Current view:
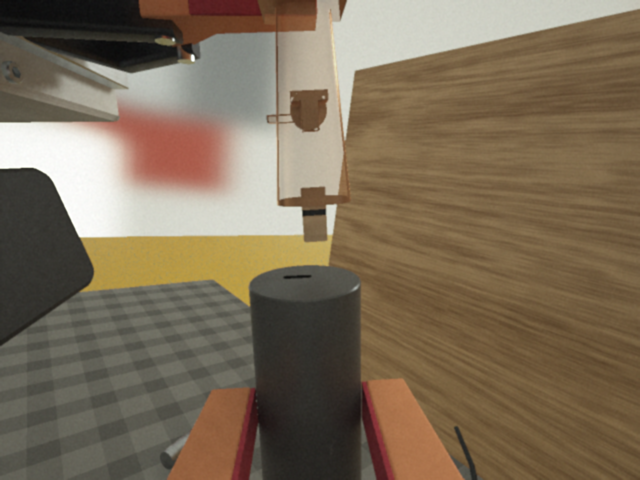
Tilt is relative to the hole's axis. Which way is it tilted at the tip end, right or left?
right

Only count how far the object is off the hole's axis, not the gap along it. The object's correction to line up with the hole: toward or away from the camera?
Toward

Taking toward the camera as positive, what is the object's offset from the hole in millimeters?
-8.8 mm

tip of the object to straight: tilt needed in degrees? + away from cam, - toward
-4°

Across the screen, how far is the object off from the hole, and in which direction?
4.5 mm to the right

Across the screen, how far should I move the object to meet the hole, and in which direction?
4.5 mm to the left
